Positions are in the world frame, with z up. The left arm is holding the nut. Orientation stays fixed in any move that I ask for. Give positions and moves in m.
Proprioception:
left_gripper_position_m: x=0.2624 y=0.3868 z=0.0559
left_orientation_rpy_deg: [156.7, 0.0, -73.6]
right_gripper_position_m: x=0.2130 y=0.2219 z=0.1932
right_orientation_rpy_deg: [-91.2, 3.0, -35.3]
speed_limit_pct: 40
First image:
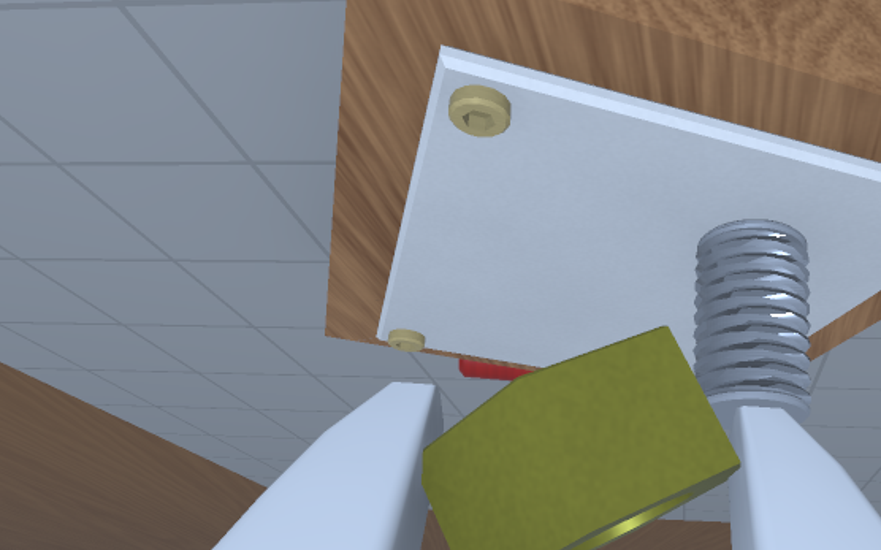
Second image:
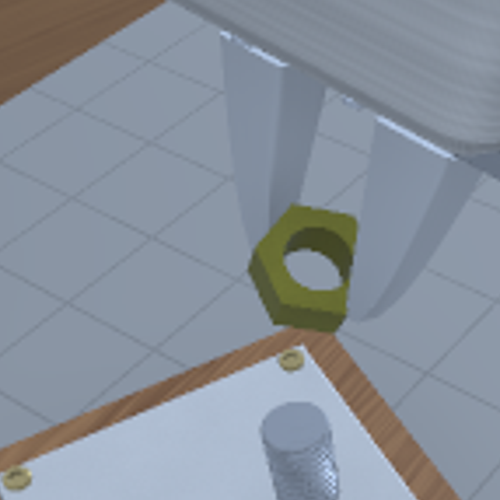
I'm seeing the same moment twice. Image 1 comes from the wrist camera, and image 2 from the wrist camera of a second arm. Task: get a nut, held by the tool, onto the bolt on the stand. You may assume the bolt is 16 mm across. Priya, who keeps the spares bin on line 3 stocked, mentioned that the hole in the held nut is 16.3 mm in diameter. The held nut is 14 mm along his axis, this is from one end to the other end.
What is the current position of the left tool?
x=0.2624 y=0.3868 z=0.0559
